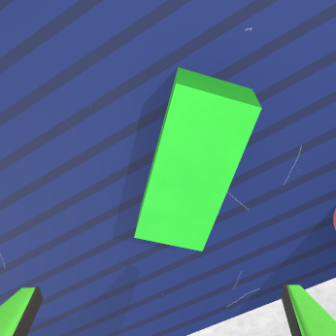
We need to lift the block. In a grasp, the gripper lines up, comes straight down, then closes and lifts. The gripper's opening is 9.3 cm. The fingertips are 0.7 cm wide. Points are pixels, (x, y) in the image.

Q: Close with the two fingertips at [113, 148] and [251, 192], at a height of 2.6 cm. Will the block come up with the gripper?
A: Yes
